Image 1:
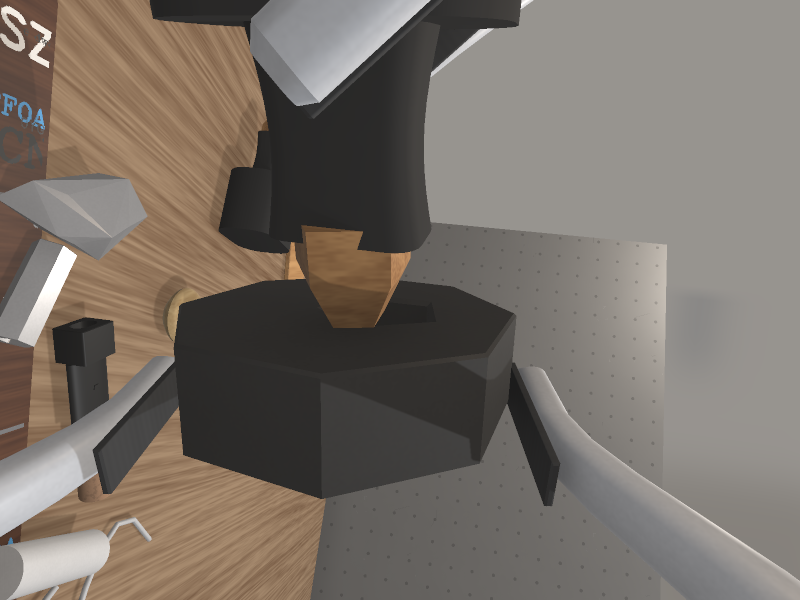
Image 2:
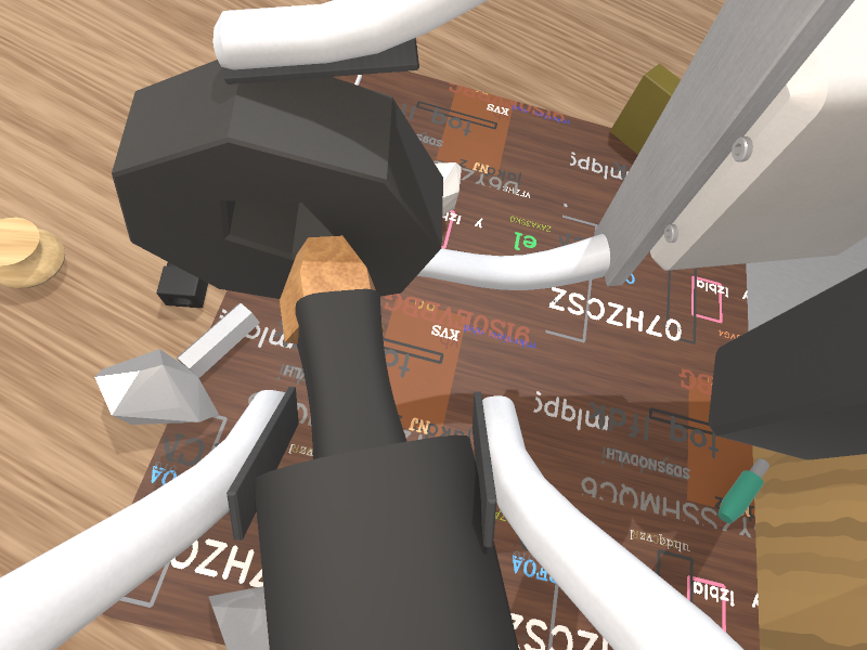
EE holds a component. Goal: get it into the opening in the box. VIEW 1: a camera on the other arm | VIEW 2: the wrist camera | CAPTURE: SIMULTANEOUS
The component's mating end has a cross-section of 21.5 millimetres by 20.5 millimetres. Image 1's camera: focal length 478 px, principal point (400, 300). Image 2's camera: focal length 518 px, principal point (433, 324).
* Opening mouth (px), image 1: (381, 309)
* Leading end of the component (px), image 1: (354, 314)
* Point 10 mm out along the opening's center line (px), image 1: (382, 262)
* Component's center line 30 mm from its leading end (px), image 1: (348, 153)
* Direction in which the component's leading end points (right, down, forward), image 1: [-0.01, 0.89, 0.46]
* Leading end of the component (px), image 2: (324, 248)
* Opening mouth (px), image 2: (276, 230)
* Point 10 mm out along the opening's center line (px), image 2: (270, 272)
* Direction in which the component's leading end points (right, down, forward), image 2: [-0.21, -0.92, 0.32]
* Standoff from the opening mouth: 1.4 mm
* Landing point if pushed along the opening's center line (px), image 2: (324, 242)
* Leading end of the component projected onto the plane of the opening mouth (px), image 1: (354, 321)
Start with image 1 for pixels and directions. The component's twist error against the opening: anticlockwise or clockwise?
The twist error is clockwise.
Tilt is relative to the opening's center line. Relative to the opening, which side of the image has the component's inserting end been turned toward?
Right
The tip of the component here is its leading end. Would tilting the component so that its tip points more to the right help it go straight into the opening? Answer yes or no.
no
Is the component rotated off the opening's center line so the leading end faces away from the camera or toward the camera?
Away
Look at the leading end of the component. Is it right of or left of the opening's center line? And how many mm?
Left, 5.4 mm
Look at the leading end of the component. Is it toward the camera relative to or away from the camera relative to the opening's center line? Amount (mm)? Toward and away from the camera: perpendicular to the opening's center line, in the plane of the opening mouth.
Toward, 9.1 mm
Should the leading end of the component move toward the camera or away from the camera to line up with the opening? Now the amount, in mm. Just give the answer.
Away, 9.1 mm
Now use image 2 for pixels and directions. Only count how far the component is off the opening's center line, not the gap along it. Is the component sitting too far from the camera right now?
Yes
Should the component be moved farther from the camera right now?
No
